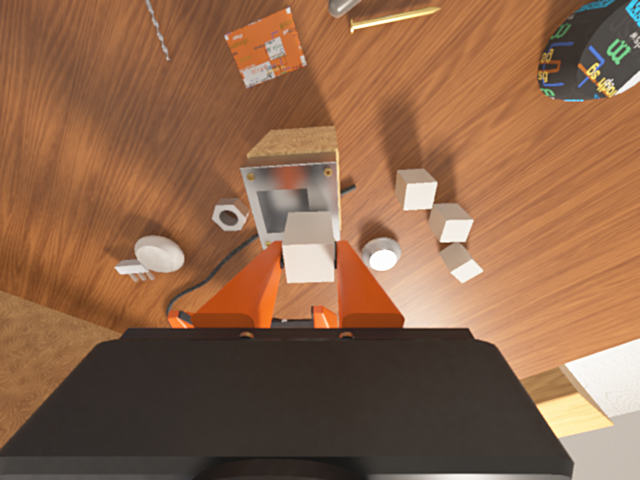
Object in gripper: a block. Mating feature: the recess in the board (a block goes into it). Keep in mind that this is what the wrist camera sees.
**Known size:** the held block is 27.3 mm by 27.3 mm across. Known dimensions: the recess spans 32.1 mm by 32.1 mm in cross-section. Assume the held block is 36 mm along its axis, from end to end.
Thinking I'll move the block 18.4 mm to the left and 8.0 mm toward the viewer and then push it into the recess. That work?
Not yet. Tilt the block's tail end 2° away from the viewer, pivoting on its leading end. Twist it 4° anticlockwise, as seen from its tail end. Then make that move, and push it straight in.
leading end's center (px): (310, 229)
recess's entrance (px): (285, 212)
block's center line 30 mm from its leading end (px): (309, 257)
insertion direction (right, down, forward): [0.00, -0.57, 0.82]
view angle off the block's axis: 32°
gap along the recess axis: 2.7 mm
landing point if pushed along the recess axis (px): (310, 227)
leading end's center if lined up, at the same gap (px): (285, 214)
